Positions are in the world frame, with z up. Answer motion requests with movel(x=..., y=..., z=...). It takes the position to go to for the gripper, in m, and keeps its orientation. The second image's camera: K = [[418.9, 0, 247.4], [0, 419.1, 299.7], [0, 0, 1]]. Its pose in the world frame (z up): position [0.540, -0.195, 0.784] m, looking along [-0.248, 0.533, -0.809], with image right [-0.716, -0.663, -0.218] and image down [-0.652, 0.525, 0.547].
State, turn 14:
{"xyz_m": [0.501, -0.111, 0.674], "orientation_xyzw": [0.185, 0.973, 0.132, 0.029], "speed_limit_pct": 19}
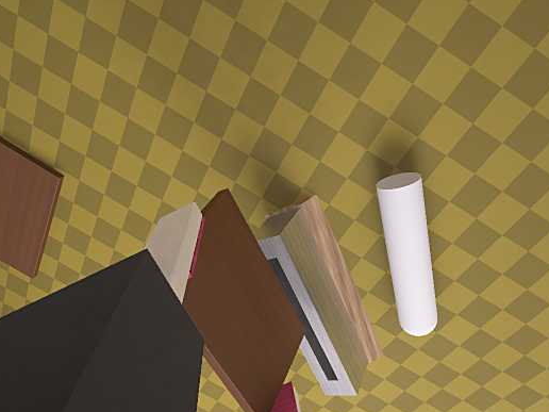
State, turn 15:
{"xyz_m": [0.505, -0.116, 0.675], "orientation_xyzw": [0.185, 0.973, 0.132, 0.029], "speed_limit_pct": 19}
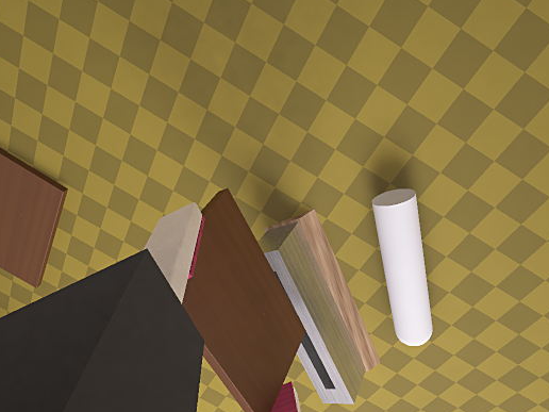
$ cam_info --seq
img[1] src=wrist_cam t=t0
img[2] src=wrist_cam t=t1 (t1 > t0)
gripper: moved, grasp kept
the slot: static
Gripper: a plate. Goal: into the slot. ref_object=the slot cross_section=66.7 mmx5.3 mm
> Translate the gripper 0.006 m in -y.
movel(x=0.505, y=-0.122, z=0.675)
